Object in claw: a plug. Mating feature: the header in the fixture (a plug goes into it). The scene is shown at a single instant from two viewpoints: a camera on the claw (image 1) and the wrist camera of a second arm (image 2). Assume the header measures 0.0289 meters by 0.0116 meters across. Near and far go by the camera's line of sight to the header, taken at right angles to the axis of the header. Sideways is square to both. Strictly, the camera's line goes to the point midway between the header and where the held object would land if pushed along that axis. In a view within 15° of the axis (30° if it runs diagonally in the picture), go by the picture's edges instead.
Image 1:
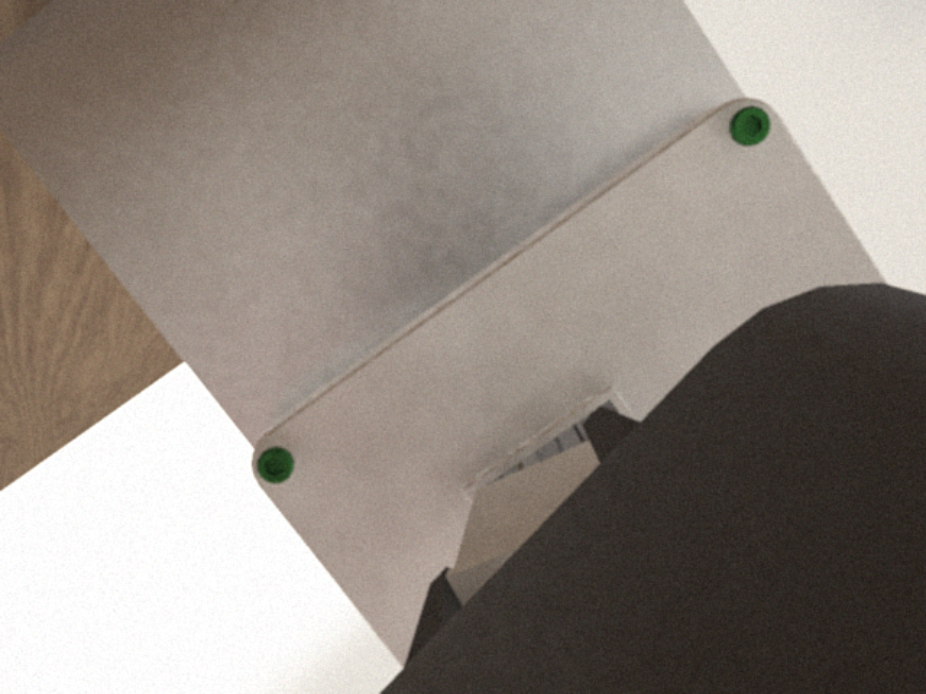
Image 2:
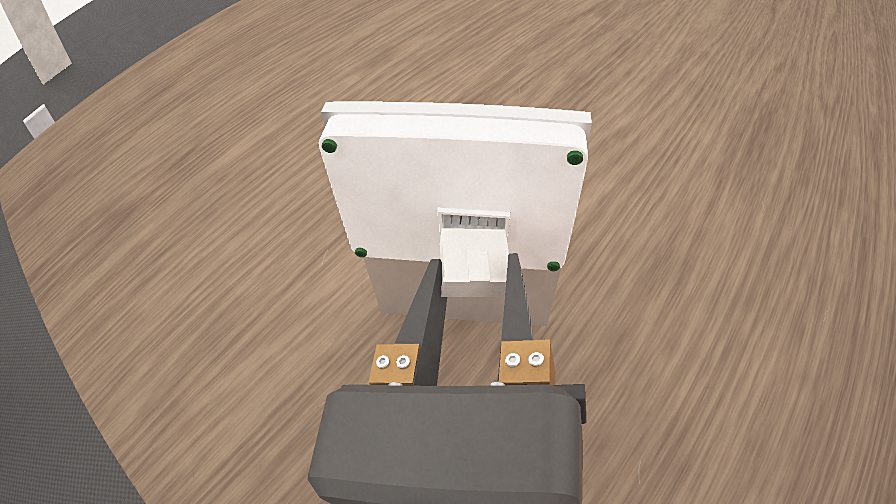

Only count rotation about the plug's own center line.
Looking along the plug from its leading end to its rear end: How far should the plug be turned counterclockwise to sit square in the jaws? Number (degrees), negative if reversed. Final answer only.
-21
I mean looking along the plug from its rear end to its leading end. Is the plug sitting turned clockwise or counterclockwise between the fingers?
clockwise
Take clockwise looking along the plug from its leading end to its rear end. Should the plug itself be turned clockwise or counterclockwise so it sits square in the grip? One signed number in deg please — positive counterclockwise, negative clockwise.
-21
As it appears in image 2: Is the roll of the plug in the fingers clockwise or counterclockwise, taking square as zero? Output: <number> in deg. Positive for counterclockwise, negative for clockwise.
-21
